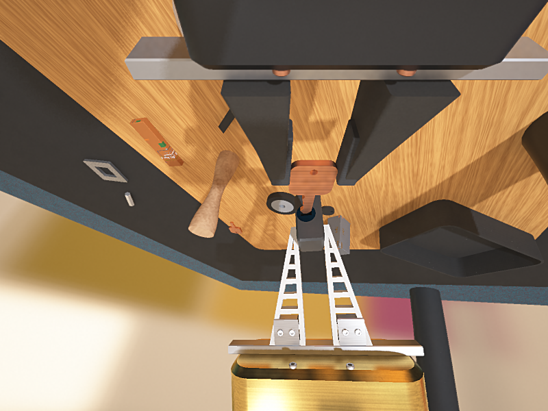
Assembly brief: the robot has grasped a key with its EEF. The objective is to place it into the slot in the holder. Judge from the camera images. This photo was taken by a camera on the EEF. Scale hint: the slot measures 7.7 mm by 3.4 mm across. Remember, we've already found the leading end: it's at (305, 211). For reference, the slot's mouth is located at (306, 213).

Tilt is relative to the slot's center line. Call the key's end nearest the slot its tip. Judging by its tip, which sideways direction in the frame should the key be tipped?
Right
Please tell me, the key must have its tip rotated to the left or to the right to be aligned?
To the right.
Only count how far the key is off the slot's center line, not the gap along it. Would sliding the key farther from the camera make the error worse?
No
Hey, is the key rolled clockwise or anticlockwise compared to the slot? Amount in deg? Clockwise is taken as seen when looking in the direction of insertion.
0°
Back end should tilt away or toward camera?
toward
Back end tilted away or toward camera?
away
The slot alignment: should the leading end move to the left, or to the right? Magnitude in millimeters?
0.5 mm right
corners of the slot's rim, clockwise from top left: (300, 211), (311, 210), (311, 215), (300, 215)
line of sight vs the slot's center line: 26°
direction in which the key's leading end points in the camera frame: [0.00, 0.54, 0.84]
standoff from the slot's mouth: 10.0 mm
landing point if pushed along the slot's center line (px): (305, 218)
